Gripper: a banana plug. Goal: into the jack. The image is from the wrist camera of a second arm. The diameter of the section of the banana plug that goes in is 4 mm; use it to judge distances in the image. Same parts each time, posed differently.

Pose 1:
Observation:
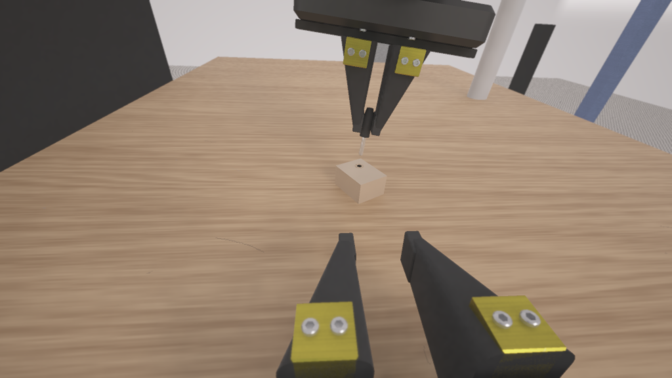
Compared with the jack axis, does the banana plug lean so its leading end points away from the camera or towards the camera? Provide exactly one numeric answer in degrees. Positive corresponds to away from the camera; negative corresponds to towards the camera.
-6
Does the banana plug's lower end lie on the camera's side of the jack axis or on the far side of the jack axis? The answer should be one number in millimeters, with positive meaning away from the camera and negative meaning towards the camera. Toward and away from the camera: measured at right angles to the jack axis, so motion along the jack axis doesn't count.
0
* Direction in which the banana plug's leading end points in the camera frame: [-0.14, 0.85, 0.50]

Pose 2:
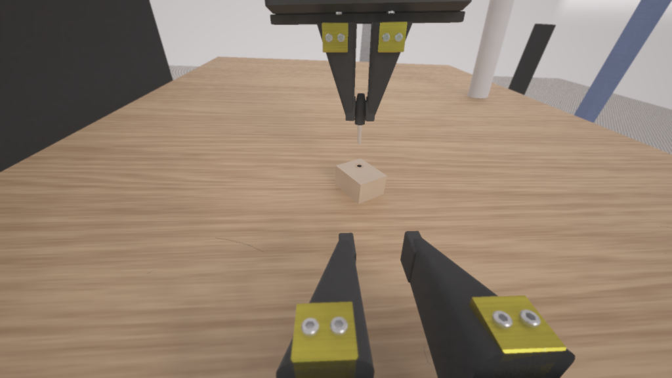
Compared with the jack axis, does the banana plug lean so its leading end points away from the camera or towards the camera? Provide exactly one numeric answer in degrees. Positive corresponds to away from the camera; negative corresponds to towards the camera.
-4
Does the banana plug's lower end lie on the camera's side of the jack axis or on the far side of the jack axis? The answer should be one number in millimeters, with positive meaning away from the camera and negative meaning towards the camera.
-1
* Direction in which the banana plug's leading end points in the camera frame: [0.01, 0.85, 0.52]

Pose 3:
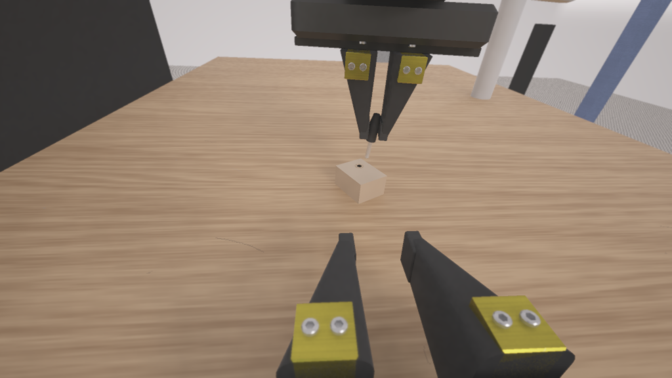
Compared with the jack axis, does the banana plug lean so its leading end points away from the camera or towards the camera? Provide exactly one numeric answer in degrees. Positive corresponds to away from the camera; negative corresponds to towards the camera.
1
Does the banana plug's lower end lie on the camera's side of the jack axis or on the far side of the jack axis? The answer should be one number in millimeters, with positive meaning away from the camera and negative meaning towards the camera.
4
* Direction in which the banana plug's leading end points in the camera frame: [-0.13, 0.79, 0.60]

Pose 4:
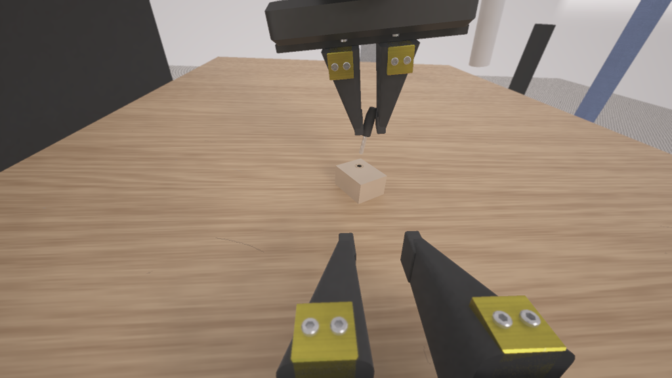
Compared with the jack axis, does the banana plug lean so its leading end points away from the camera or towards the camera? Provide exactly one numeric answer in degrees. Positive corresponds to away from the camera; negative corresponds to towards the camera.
-4
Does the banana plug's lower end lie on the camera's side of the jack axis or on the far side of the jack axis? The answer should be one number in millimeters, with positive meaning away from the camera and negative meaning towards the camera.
2
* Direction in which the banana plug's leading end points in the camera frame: [-0.19, 0.83, 0.52]

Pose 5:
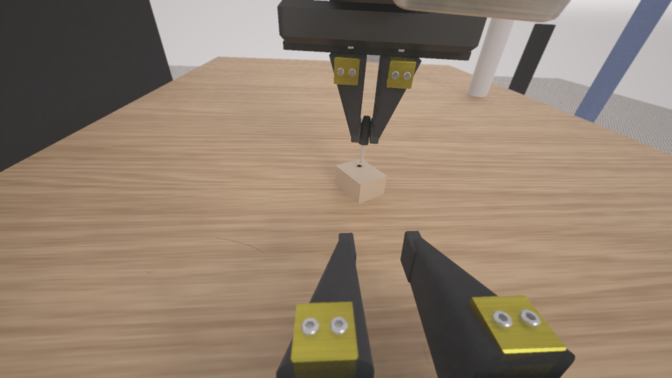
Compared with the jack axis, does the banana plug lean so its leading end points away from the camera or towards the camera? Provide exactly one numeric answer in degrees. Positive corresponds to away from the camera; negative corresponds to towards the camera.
-6
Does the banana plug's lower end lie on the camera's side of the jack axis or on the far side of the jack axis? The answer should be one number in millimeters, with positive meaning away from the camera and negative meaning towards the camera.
-1
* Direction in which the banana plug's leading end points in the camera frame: [-0.07, 0.87, 0.49]

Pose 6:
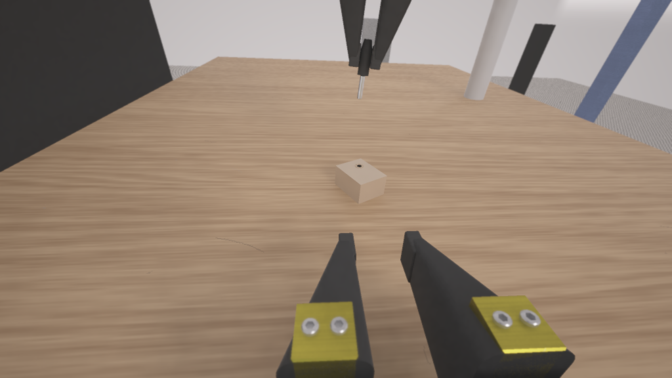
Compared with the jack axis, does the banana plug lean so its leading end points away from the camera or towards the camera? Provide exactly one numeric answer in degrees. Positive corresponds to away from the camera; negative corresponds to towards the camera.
-7
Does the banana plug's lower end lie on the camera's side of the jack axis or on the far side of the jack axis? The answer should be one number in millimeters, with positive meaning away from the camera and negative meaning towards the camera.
1
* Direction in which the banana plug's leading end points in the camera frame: [-0.11, 0.87, 0.48]

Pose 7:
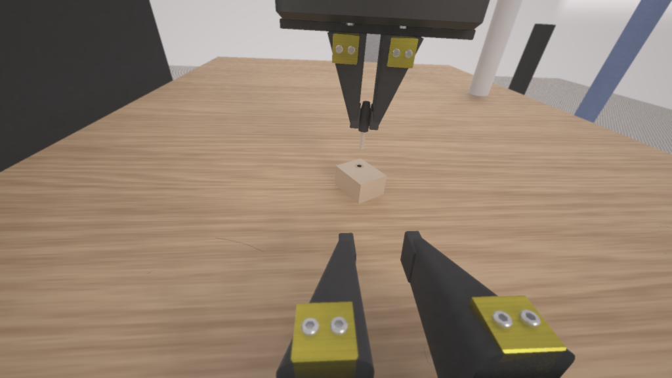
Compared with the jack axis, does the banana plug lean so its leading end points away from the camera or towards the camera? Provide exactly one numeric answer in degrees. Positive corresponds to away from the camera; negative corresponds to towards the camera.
0
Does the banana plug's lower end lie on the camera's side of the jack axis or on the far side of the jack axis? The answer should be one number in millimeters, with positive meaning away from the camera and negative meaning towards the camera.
0
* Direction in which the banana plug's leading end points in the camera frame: [-0.05, 0.82, 0.58]

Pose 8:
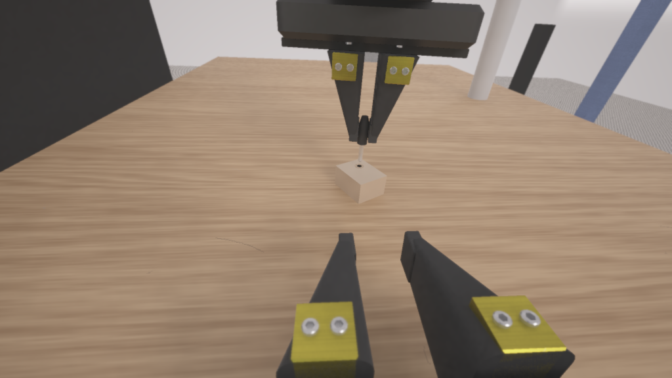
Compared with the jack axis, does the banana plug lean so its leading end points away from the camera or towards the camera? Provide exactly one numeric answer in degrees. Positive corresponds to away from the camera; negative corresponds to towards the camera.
0
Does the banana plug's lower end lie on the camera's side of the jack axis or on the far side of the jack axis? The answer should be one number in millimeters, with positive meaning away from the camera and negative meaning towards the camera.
-2
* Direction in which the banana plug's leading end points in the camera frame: [-0.05, 0.82, 0.58]
